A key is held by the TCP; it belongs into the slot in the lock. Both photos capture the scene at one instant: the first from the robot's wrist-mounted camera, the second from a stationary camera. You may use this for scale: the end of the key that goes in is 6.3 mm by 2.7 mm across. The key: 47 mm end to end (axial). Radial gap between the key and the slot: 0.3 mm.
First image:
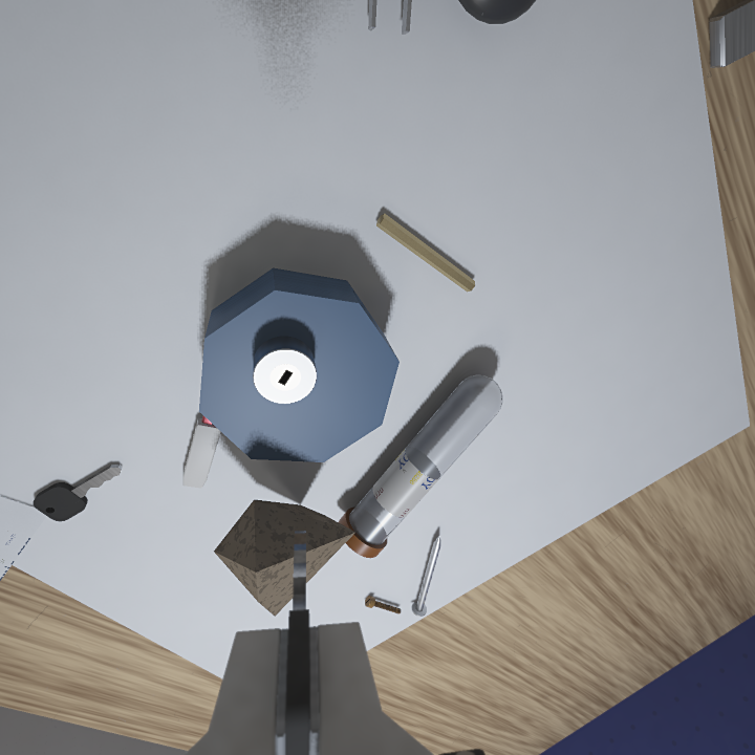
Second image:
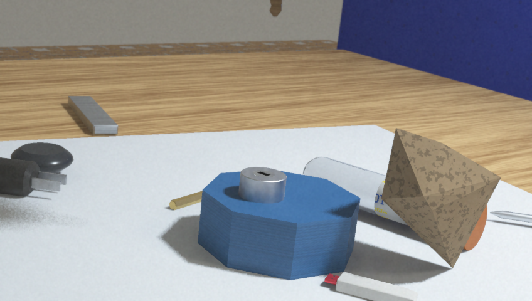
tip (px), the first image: (300, 534)
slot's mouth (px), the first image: (285, 377)
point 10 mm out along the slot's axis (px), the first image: (286, 389)
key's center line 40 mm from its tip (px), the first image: (298, 702)
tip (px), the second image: (275, 16)
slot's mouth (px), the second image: (263, 173)
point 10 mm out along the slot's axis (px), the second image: (265, 156)
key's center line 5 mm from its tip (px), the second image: (275, 6)
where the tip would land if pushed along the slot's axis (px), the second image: (258, 173)
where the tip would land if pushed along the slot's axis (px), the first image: (284, 370)
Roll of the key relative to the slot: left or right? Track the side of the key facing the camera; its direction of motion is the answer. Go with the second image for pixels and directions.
right
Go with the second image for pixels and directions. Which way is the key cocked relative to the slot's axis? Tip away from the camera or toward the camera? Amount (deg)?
away, 4 degrees
